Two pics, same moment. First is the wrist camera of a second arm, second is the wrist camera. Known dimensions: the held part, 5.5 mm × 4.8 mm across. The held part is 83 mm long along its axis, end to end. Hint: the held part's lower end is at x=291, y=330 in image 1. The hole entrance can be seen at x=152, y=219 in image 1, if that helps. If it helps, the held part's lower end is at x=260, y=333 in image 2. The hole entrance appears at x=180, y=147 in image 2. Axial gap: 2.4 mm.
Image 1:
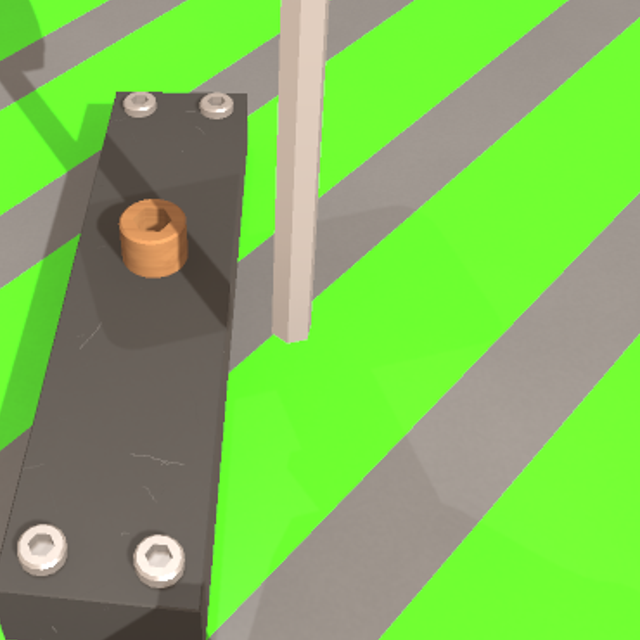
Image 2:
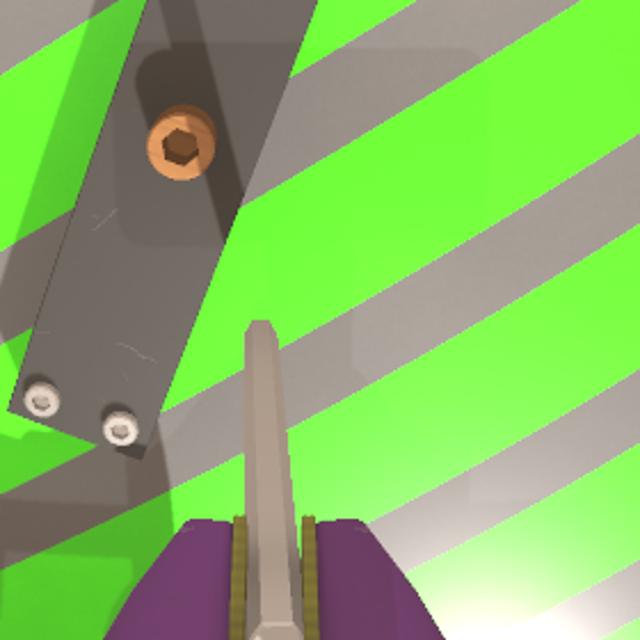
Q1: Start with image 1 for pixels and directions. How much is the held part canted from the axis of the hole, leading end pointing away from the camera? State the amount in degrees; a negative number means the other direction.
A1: -3
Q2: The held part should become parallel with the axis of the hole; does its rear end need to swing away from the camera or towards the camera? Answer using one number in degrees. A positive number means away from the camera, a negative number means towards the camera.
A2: -3
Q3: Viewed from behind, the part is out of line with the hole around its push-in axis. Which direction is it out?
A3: Counterclockwise
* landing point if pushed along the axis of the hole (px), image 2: x=260, y=327
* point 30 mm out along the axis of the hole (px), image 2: x=160, y=201
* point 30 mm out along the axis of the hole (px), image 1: x=138, y=60
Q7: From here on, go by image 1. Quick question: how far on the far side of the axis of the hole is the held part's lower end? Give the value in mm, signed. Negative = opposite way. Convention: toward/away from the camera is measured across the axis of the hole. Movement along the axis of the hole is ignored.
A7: -25.9
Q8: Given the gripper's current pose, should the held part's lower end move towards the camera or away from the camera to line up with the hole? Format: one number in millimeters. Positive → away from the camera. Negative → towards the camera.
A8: 25.9
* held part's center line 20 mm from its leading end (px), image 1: x=296, y=215
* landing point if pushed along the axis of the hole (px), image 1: x=291, y=342
